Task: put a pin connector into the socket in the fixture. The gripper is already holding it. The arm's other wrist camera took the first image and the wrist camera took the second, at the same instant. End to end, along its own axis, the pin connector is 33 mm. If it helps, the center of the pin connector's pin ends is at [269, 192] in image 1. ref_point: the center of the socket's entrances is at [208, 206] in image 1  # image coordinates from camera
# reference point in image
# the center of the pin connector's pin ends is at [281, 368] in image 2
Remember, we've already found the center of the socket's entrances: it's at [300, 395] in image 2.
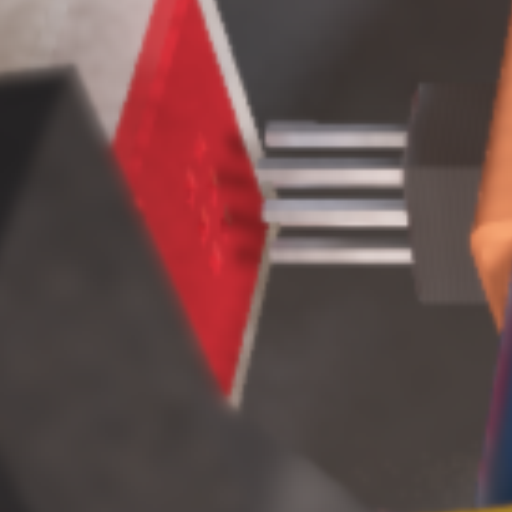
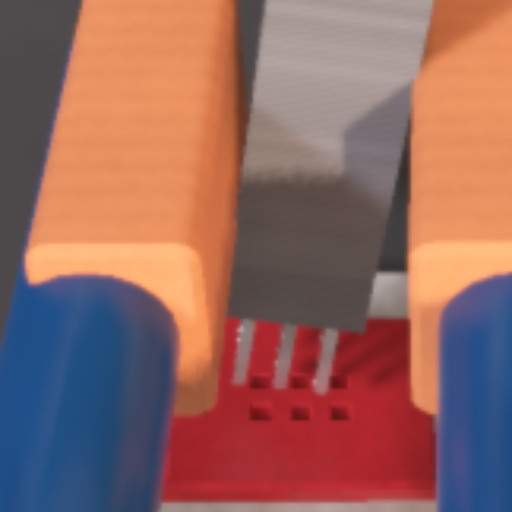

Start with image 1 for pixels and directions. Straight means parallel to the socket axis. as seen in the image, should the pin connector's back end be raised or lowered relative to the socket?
it should be raised.
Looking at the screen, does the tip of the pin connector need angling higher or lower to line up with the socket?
Lower
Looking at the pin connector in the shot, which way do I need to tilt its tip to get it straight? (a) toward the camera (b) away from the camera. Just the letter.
b
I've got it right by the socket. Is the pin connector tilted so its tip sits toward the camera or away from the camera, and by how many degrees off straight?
Tip toward the camera, 4°
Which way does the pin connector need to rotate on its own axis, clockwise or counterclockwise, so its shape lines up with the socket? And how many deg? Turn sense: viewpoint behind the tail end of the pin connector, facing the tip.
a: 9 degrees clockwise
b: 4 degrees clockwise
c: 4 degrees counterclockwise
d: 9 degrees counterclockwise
c
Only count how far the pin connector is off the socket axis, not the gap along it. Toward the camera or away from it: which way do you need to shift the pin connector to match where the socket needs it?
Away
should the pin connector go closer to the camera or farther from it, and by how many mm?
farther from the camera, 1.5 mm
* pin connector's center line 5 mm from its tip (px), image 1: [375, 192]
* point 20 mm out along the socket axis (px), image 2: [313, 167]
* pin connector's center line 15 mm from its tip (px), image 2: [311, 195]
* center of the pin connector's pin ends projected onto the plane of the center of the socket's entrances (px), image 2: [279, 404]
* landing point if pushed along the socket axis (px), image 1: [198, 196]
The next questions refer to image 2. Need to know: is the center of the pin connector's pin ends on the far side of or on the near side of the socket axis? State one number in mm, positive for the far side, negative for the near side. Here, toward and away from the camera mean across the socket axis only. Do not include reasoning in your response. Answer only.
-0.8
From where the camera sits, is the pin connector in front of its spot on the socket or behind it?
in front
